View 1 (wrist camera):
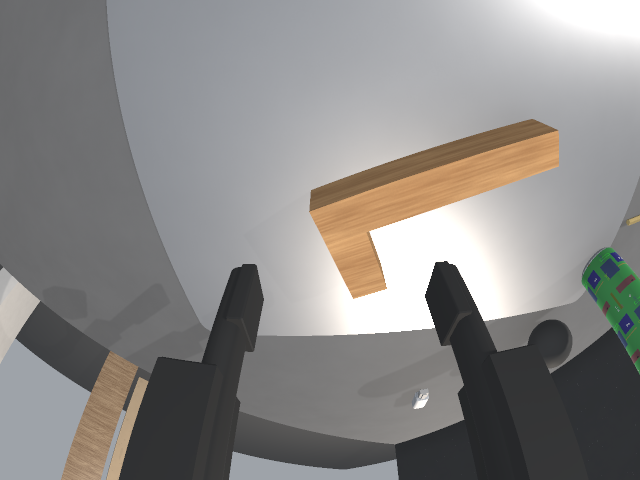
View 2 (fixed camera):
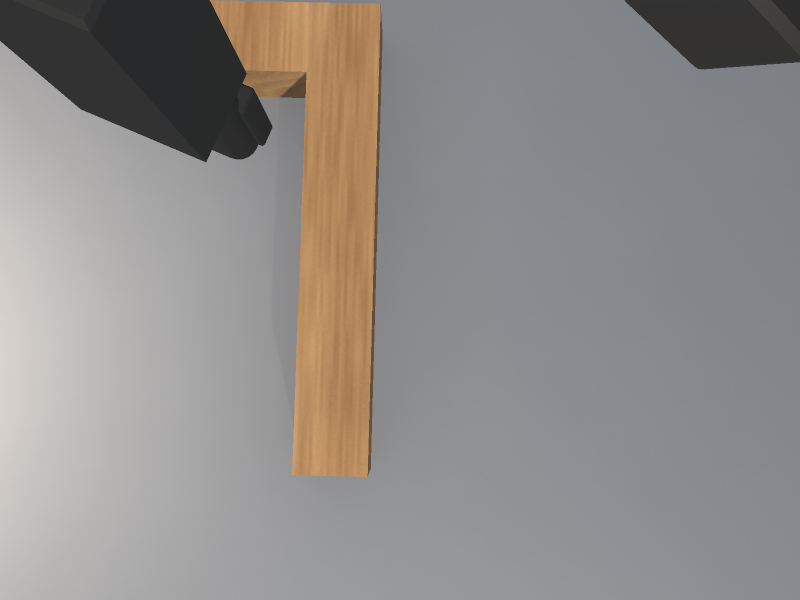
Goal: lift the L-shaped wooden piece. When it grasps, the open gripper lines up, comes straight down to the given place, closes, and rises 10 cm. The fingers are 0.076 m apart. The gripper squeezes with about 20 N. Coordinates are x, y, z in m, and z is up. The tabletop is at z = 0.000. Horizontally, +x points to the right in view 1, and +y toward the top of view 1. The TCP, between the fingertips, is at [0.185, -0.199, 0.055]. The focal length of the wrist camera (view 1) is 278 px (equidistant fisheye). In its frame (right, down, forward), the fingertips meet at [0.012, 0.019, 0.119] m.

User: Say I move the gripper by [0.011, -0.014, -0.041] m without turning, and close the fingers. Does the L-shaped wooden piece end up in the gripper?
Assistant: Yes
